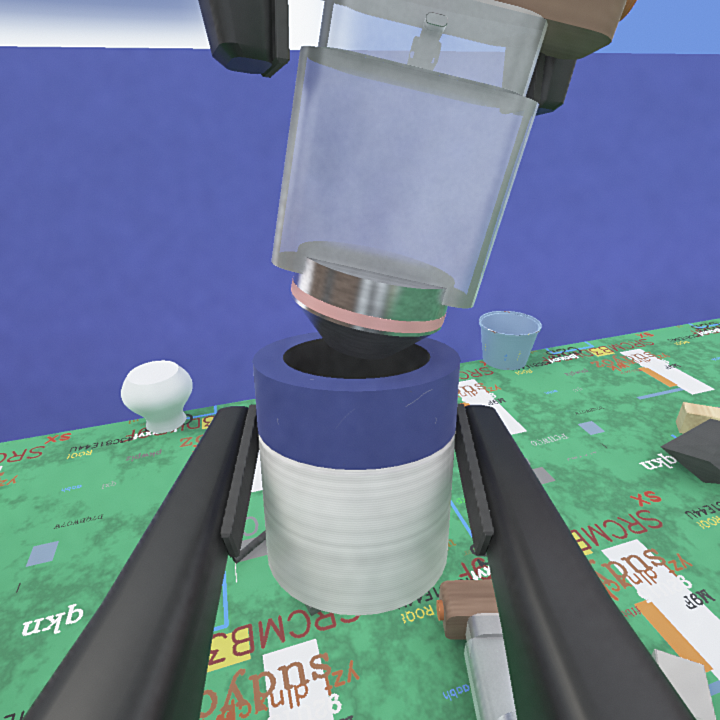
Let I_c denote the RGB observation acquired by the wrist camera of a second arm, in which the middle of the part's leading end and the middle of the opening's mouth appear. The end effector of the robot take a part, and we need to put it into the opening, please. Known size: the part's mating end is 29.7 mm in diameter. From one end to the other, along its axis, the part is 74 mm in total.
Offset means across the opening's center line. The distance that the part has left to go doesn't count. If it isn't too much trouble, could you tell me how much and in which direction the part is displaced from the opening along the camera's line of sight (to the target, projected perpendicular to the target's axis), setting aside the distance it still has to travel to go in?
2.5 mm toward the camera
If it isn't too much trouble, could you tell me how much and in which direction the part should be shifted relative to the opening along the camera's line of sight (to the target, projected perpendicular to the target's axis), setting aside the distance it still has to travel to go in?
2.5 mm away from the camera
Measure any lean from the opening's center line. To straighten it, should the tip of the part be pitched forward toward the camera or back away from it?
The tip should be pitched forward toward the camera.
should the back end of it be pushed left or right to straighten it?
left
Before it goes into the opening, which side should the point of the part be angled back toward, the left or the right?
It should be angled back toward the right.
